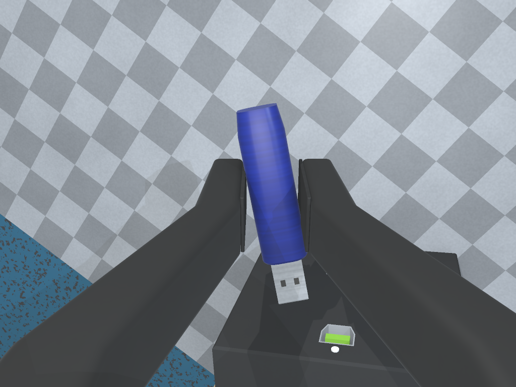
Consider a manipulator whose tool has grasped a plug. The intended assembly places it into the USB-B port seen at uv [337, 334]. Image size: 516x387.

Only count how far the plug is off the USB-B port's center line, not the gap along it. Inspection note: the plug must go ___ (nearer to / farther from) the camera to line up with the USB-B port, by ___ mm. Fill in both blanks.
Nearer to, 5 mm
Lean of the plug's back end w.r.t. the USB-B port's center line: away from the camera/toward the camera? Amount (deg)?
7 degrees away
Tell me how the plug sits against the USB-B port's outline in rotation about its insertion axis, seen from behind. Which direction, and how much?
Counterclockwise, 14 degrees
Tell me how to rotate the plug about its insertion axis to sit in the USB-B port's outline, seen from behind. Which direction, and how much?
Clockwise, 14 degrees
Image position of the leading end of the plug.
[293, 296]
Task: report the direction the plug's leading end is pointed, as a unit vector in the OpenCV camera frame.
[0.19, 0.96, 0.22]
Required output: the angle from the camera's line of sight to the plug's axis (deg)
66
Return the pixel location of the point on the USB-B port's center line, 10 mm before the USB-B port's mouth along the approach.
[338, 301]
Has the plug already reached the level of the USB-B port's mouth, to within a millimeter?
No
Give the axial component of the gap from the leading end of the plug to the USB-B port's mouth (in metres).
0.008
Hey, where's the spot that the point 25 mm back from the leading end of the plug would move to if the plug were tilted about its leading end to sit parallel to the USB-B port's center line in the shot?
[291, 211]
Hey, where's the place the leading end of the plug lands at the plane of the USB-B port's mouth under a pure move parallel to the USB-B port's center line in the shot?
[293, 322]
